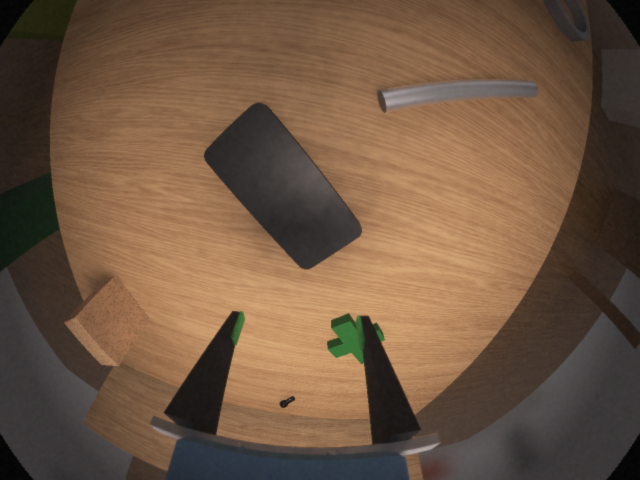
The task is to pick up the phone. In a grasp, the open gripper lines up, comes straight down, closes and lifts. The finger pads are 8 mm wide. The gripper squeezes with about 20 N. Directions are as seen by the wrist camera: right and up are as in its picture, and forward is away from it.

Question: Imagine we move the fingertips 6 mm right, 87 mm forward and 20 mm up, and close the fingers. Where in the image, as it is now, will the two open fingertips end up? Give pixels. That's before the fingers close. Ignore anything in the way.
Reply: [276, 269] and [348, 270]

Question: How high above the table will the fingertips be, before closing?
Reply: 8 mm

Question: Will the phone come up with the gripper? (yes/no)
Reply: no

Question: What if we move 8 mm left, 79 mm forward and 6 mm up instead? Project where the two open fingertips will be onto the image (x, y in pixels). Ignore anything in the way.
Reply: [261, 283] and [335, 286]

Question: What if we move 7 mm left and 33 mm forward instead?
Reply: [248, 301] and [340, 305]
